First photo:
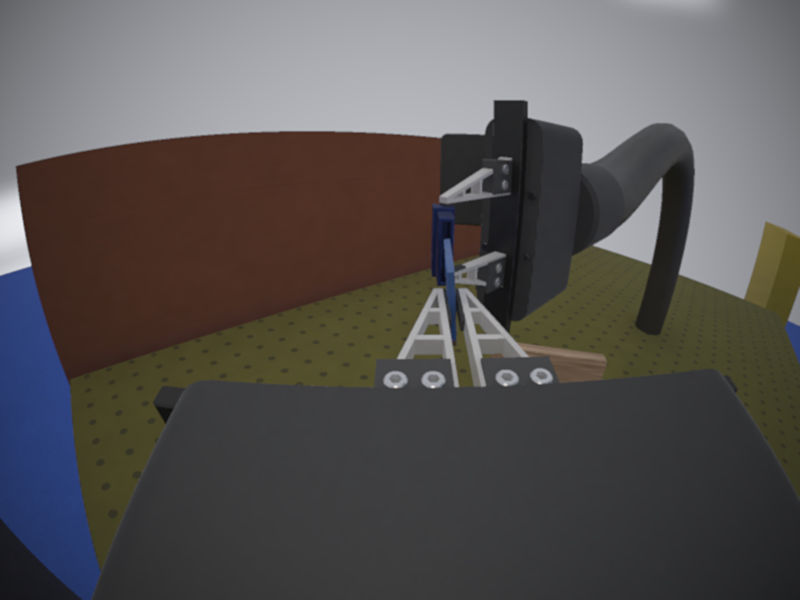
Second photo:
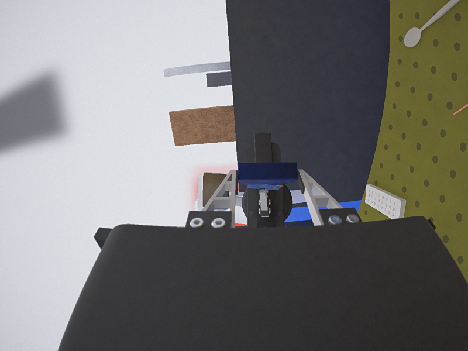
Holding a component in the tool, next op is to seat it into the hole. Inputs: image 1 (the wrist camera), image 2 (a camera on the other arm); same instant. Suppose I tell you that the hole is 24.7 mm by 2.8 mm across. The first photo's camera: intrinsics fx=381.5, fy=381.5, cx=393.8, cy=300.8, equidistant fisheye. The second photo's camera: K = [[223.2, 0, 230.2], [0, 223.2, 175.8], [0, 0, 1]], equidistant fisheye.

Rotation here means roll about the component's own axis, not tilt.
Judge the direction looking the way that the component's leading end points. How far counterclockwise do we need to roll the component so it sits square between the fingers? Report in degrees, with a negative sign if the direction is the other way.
-4.9
